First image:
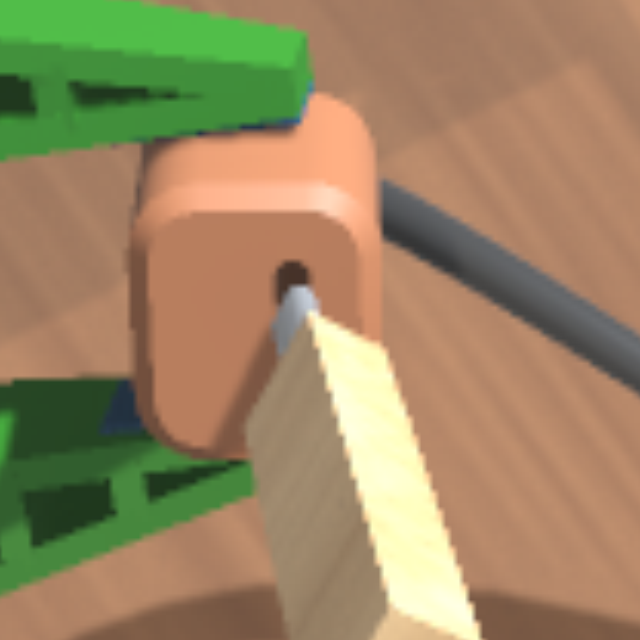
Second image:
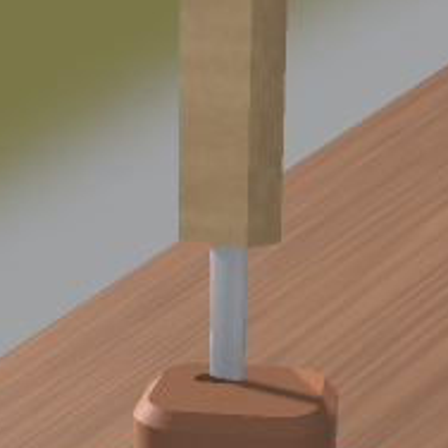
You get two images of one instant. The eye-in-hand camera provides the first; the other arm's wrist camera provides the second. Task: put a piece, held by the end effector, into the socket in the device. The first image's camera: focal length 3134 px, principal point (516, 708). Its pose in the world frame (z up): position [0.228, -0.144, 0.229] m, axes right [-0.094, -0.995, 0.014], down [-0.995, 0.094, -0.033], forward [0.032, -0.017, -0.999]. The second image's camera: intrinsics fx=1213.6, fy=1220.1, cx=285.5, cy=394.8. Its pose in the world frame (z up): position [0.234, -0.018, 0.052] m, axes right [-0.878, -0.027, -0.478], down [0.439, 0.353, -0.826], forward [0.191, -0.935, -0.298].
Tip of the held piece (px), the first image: (292, 310)
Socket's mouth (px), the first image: (292, 294)
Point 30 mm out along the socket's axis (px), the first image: (290, 473)
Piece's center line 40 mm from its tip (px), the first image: (361, 562)
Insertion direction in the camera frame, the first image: [-0.06, -0.46, 0.88]
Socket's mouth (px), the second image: (216, 378)
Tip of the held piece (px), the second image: (226, 376)
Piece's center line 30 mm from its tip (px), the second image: (232, 72)
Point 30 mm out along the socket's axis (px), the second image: (215, 77)
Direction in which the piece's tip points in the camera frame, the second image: [-0.03, 0.97, 0.26]
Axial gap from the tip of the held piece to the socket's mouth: 0.3 mm
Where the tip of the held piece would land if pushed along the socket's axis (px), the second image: (226, 379)
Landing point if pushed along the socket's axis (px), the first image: (292, 309)
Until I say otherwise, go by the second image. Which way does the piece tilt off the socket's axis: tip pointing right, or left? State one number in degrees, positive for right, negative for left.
-1
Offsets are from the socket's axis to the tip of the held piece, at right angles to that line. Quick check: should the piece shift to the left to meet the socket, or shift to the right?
It should shift to the left.
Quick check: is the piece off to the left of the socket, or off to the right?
It's off to the right.
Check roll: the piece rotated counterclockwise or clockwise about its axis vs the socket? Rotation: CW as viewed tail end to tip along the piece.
Clockwise
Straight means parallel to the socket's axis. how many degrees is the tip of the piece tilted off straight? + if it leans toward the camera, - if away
+6°
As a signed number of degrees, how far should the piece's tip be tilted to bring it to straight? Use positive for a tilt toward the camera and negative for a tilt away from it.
-6°
